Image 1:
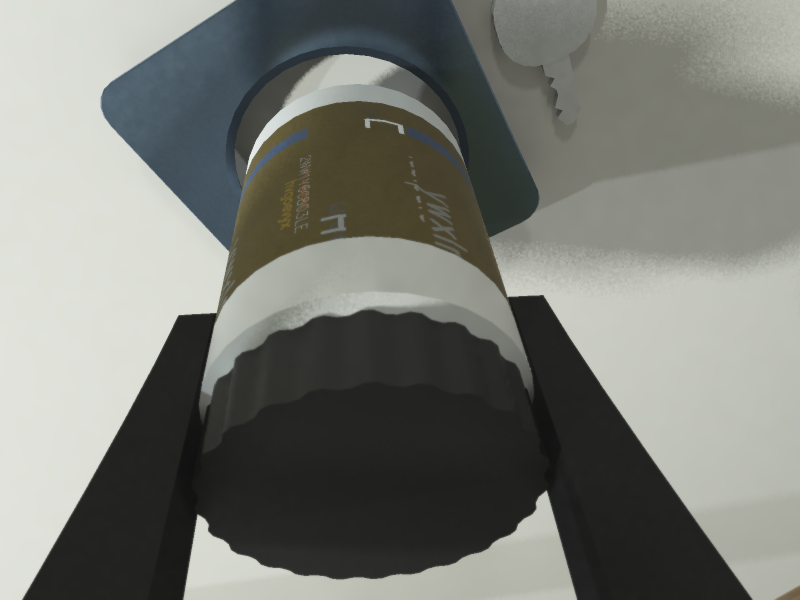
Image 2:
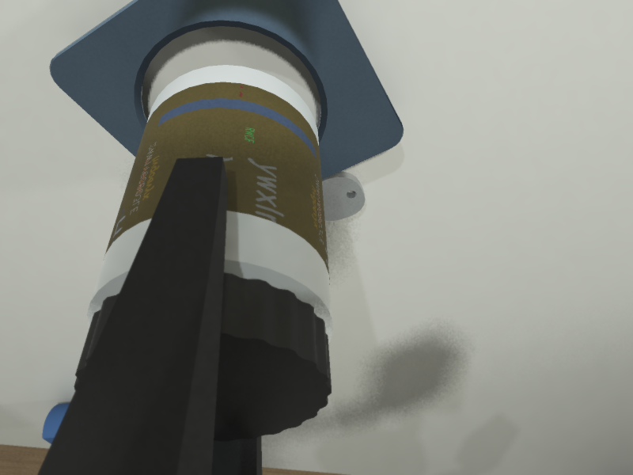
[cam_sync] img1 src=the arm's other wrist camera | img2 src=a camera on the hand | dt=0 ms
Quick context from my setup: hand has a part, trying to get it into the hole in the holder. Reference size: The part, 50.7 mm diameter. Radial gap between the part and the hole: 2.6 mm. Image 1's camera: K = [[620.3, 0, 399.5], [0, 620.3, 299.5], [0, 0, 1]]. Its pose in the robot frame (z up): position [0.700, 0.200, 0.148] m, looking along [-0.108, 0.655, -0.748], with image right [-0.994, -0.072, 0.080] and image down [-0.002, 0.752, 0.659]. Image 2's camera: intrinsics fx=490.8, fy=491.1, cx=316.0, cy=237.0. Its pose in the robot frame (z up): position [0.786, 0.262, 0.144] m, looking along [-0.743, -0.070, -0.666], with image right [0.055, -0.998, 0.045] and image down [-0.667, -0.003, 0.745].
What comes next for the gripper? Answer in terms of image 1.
It's lined up and straight, so guide it straight in.
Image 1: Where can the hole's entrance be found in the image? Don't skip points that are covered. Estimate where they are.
(349, 169)
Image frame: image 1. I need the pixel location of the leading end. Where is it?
(357, 186)
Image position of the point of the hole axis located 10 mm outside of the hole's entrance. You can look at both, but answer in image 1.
(350, 190)
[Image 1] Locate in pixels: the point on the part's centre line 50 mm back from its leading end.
(365, 335)
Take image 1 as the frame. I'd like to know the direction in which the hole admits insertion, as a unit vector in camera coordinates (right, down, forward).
[-0.08, -0.66, 0.75]
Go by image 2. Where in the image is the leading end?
(235, 138)
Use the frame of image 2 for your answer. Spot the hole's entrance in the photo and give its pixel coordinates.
(233, 114)
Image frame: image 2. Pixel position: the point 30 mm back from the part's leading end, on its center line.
(227, 208)
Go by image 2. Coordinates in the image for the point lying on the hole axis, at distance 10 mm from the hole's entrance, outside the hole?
(230, 133)
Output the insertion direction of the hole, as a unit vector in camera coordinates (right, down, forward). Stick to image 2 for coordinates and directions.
[-0.04, -0.74, 0.67]
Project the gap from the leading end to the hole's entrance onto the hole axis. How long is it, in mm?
10.2 mm
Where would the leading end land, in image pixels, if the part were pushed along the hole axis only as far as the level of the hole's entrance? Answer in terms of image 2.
(237, 119)
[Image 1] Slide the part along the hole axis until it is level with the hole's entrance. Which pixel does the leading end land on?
(356, 164)
